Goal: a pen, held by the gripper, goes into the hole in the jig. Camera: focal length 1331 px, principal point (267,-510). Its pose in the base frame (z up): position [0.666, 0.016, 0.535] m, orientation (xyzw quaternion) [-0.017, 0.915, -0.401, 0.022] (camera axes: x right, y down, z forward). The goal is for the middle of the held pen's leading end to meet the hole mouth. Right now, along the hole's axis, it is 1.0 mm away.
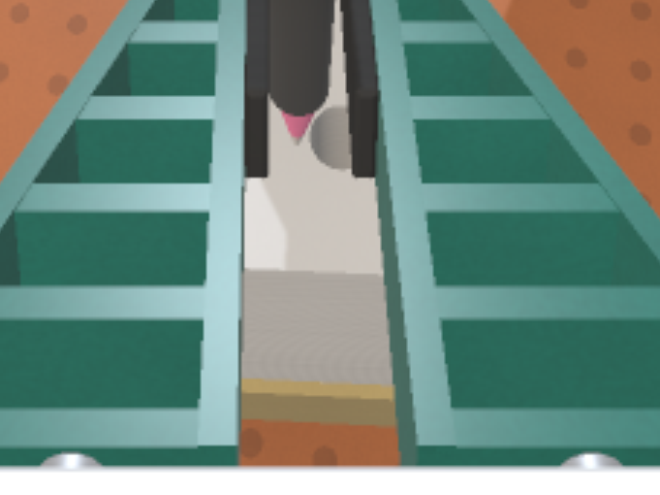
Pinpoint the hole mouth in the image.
(340,137)
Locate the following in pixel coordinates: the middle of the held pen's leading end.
(296,142)
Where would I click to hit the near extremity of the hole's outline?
(341,169)
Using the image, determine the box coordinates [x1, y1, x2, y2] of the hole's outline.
[310, 105, 371, 169]
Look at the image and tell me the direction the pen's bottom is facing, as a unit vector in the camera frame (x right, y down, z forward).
[0.00, 0.75, 0.66]
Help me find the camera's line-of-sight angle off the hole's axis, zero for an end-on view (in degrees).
22 deg
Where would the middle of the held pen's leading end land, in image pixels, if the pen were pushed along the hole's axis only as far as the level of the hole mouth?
(296,145)
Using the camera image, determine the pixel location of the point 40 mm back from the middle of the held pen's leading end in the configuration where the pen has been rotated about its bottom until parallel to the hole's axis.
(292,9)
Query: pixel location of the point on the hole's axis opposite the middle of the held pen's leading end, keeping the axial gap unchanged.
(340,134)
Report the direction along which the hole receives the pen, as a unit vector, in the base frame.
[0.00, 0.00, -1.00]
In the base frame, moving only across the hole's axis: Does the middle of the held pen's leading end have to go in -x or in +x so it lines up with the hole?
-x
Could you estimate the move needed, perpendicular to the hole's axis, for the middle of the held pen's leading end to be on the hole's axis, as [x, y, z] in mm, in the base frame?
[-6.3, -1.4, 0.0]
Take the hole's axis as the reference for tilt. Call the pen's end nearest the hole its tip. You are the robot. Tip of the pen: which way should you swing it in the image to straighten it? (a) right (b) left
a
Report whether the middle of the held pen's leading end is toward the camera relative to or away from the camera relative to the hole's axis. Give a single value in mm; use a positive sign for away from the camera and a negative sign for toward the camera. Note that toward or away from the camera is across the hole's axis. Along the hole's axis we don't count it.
-1.2
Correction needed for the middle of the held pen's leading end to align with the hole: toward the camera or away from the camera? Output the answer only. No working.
Away
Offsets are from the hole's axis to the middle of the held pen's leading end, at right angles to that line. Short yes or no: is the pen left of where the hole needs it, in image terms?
Yes
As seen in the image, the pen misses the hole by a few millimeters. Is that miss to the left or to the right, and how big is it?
To the left, 6.3 mm
